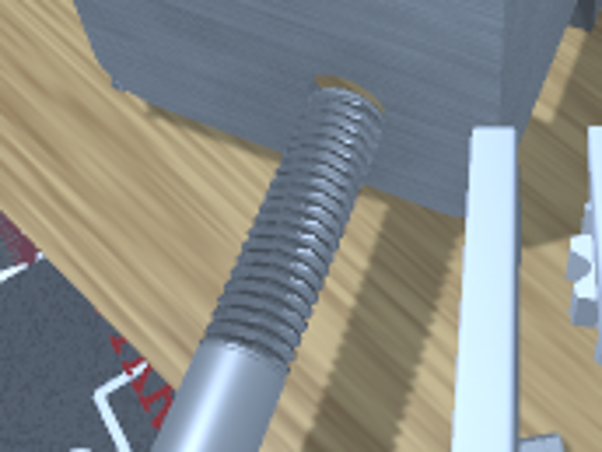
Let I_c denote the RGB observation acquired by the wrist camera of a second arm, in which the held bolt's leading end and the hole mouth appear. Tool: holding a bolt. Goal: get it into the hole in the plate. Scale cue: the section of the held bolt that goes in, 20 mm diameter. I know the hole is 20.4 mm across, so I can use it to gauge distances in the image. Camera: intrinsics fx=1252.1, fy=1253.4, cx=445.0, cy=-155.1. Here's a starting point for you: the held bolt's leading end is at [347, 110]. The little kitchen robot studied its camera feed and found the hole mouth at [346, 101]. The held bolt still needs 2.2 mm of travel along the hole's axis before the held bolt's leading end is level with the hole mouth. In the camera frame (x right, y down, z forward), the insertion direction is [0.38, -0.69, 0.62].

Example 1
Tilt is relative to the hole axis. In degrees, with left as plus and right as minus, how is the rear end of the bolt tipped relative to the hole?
-4°

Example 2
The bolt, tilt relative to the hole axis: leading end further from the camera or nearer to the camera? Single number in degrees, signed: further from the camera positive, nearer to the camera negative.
4

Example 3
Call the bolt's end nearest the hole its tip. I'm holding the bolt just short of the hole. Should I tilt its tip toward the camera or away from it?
Toward the camera.
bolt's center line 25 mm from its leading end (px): [309, 202]
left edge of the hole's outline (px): [309, 81]
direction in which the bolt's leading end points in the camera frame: [0.29, -0.68, 0.67]
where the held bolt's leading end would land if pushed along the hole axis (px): [351, 103]
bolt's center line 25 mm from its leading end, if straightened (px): [300, 202]
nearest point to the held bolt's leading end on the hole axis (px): [342, 108]
